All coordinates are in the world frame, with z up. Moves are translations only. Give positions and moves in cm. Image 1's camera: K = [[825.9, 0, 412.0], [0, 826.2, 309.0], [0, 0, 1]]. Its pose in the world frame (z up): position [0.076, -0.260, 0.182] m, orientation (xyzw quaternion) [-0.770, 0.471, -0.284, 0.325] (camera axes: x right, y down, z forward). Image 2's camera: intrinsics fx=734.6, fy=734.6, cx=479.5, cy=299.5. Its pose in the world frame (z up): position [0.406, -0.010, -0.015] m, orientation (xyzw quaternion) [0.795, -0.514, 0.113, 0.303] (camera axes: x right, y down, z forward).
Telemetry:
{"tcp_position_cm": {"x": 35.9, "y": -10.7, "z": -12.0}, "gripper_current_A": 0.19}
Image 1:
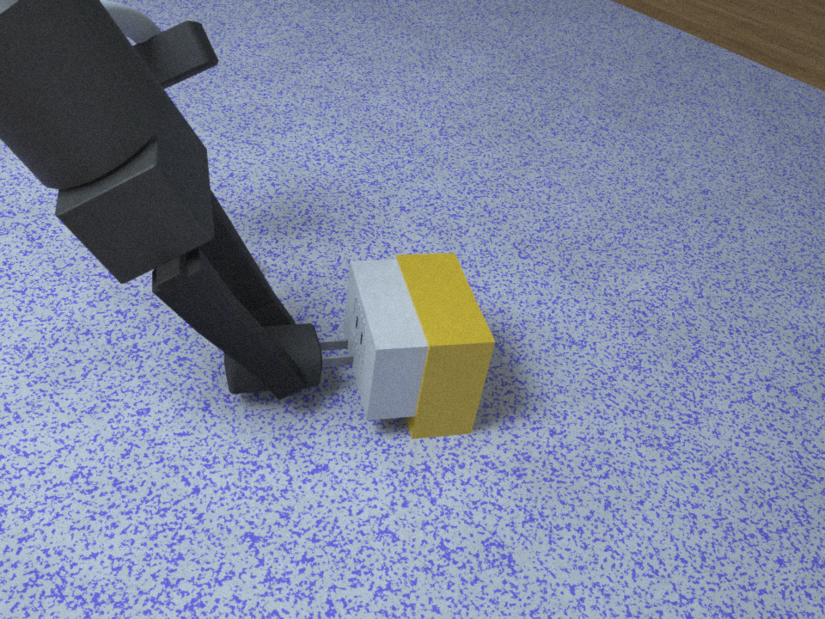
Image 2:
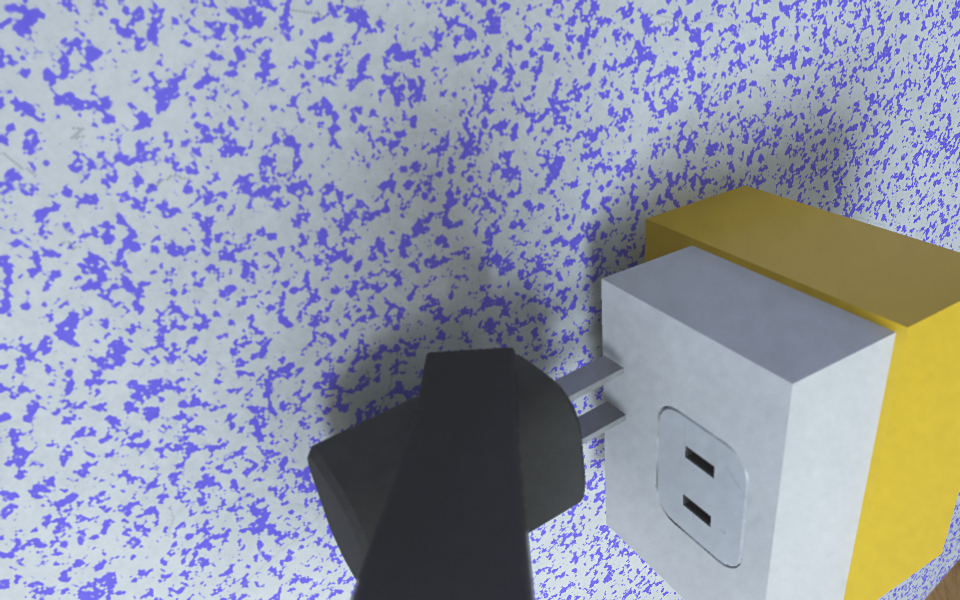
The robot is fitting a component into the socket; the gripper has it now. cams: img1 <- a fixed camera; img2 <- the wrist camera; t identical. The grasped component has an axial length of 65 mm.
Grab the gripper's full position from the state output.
{"x": 35.9, "y": -10.7, "z": -12.0}

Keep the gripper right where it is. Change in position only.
{"x": 0.0, "y": 0.0, "z": 0.0}
